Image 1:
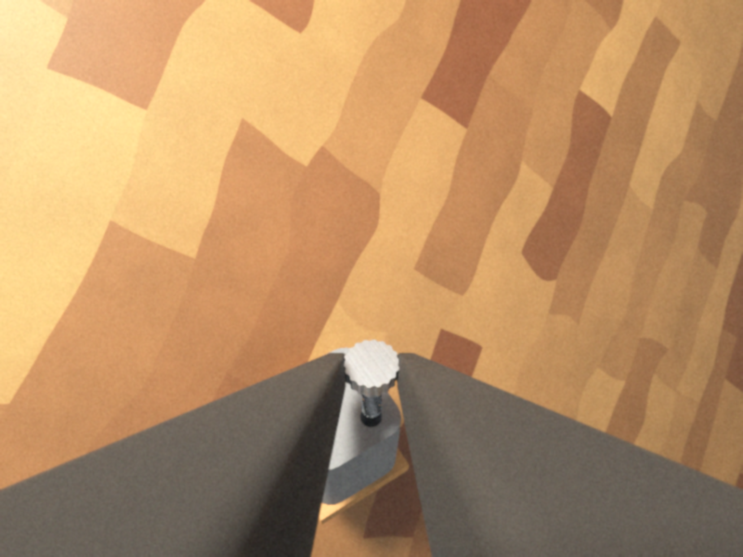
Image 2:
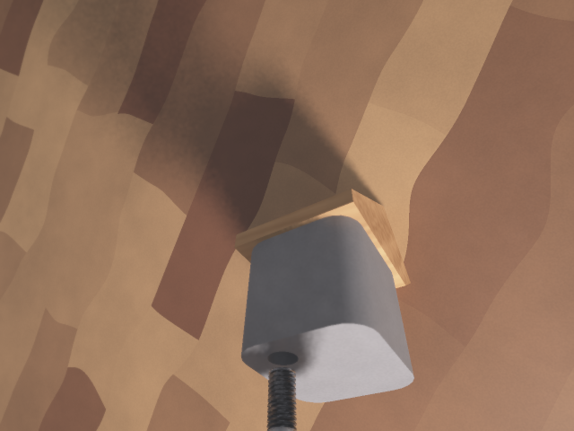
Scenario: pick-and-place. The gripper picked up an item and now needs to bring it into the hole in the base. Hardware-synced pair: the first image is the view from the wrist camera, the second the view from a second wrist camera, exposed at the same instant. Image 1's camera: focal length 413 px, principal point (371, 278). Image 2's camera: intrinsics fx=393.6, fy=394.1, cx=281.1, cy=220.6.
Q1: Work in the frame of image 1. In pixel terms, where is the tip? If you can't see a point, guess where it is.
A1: (371, 408)

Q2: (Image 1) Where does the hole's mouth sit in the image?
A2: (371, 416)

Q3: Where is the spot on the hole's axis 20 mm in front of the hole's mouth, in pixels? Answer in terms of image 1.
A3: (372, 390)

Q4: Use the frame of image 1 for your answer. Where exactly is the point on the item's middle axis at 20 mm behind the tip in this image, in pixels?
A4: (371, 382)

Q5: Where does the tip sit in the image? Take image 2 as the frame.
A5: (282, 372)

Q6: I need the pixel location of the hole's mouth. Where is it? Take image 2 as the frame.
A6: (282, 358)

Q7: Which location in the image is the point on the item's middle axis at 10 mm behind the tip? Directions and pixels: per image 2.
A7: (281, 409)

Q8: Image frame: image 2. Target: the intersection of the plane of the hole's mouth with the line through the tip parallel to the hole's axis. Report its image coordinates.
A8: (282, 361)

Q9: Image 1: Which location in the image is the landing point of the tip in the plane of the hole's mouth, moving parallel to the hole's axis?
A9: (371, 412)

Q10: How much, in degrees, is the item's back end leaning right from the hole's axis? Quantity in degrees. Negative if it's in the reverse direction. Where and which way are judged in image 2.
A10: 1

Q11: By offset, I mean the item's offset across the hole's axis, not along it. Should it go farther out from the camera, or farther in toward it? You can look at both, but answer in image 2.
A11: Farther in toward the camera, 2 mm.

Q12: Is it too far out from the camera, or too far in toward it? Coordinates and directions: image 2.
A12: Too far out from the camera, 2 mm.
